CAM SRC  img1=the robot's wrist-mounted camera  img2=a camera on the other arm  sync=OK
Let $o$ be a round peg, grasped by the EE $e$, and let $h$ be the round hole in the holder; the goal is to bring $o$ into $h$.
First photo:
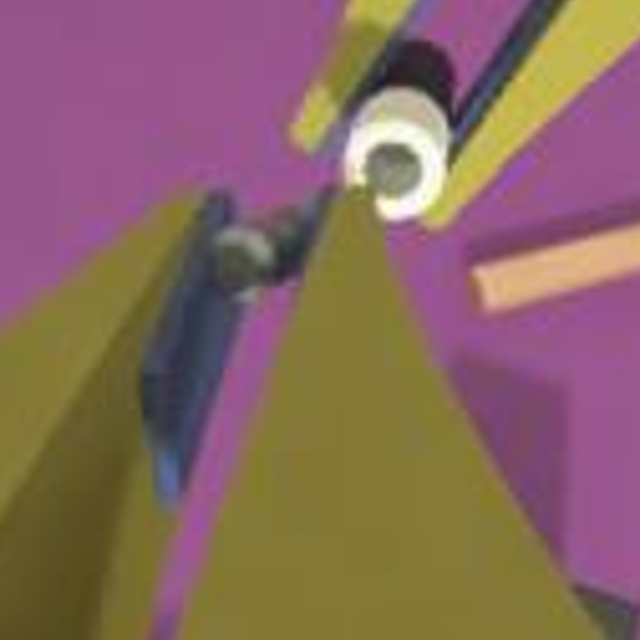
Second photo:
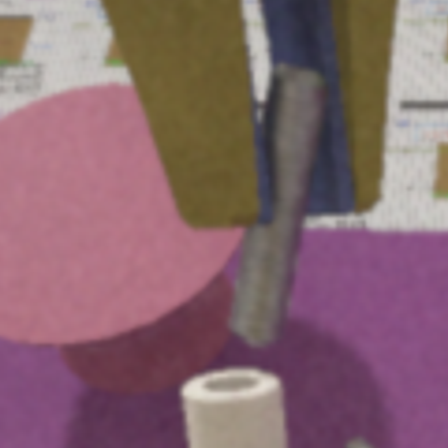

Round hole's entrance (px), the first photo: [392, 170]
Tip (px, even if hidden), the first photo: [342, 214]
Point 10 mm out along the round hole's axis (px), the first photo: [385, 199]
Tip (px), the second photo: [255, 339]
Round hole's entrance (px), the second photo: [231, 383]
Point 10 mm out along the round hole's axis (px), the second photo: [222, 296]
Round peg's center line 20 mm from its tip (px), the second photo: [284, 169]
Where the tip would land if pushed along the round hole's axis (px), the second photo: [258, 368]
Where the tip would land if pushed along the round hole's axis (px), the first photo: [346, 203]
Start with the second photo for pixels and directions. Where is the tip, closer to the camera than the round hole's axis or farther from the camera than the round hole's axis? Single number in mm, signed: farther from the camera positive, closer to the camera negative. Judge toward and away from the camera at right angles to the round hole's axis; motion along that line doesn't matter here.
6
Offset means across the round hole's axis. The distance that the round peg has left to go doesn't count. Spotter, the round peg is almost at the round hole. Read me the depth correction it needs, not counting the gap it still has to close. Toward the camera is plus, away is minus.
+6 mm
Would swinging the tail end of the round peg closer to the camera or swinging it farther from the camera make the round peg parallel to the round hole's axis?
Farther
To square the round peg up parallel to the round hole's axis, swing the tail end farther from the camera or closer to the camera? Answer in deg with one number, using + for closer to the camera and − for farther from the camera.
-5.0
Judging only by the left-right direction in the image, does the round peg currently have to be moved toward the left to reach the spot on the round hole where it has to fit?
Yes
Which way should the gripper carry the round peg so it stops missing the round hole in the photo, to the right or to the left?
It should carry it to the left.
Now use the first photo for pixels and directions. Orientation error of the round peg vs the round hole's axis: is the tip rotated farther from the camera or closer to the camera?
Farther
